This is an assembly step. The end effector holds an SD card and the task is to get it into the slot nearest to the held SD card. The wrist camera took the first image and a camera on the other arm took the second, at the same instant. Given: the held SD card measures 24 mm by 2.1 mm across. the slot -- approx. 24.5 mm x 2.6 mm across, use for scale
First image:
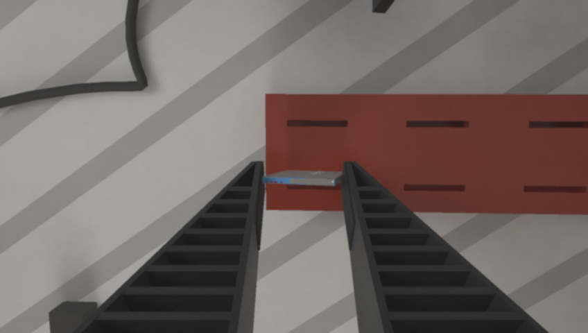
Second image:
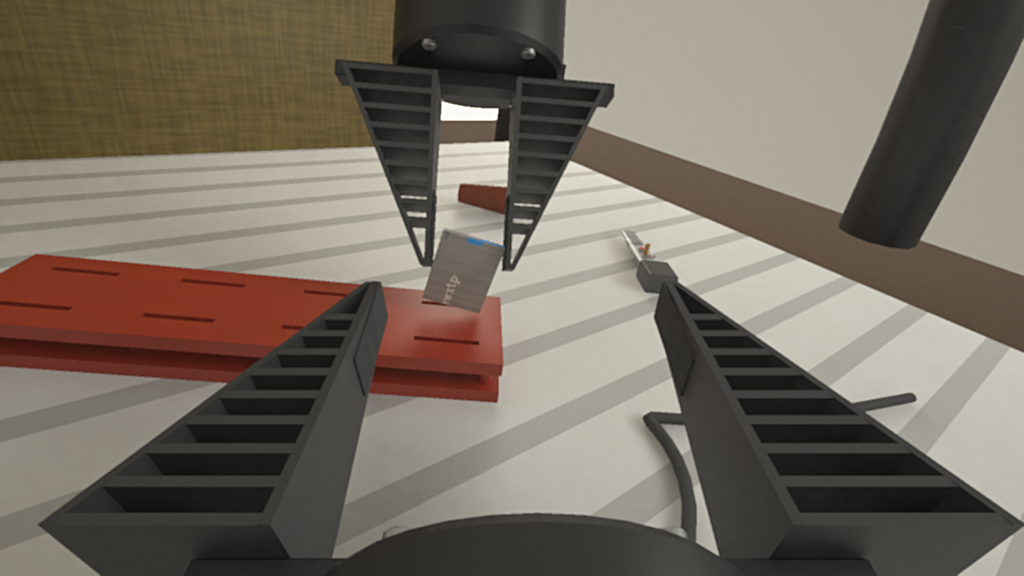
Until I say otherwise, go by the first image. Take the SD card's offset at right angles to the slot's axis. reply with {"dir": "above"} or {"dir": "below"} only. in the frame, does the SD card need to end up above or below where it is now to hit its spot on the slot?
{"dir": "below"}

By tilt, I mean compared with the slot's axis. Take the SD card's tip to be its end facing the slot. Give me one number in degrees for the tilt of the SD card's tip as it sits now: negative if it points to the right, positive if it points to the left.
-12°

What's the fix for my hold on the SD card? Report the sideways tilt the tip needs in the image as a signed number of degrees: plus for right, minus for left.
-12°

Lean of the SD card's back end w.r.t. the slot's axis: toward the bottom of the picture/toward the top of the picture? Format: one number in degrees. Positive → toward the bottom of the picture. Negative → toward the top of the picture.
-4
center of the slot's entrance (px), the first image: [316, 186]
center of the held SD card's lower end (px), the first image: [316, 173]
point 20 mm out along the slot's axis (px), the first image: [317, 196]
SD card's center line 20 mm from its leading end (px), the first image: [305, 177]
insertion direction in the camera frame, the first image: [0.04, -0.13, 0.99]
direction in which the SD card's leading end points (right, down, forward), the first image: [0.25, -0.06, 0.97]
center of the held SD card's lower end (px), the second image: [451, 304]
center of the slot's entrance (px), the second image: [451, 304]
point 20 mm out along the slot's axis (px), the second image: [454, 262]
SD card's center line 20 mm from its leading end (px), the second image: [465, 264]
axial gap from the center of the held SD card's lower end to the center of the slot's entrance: 3.7 mm
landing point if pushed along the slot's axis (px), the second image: [450, 312]
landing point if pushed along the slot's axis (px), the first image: [316, 172]

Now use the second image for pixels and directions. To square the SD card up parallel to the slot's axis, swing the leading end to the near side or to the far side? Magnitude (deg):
4 degrees to the near side

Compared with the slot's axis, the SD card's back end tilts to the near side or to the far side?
near side
